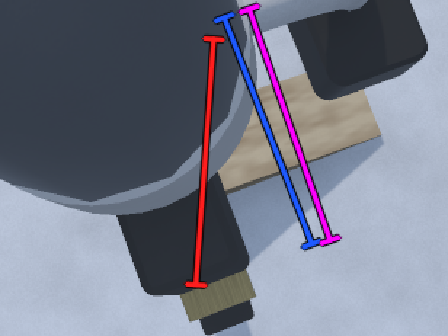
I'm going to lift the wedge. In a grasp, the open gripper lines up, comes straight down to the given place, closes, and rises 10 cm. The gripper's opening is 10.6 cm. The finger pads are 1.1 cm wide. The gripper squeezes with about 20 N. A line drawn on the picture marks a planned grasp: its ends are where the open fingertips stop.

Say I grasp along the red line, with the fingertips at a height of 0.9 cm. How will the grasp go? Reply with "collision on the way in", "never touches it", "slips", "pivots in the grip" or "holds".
slips
